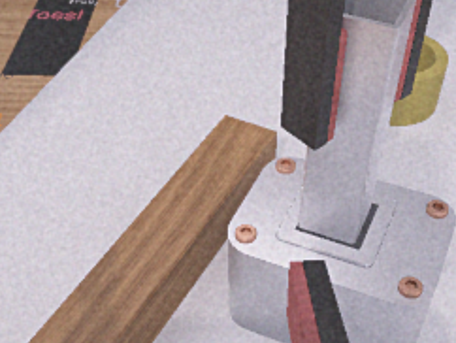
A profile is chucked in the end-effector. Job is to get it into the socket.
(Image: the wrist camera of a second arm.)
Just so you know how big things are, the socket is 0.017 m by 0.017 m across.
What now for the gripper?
Move the profile 1 mm to the right. Then slide it straight in.
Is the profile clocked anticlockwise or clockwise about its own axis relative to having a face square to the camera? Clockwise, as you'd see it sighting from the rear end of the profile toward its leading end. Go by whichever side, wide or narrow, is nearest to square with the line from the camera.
Clockwise
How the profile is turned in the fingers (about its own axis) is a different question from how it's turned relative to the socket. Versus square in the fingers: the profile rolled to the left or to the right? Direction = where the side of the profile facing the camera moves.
Right
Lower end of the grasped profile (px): (334, 215)
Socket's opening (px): (337, 217)
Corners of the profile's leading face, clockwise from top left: (316, 188), (371, 205), (354, 245), (296, 226)
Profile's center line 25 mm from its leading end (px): (347, 140)
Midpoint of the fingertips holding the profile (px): (347, 110)
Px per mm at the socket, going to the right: 4.0
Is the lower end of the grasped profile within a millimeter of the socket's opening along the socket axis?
Yes
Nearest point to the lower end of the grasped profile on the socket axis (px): (337, 215)
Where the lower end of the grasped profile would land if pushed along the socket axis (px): (334, 217)
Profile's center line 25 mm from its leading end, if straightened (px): (346, 139)
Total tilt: 1°
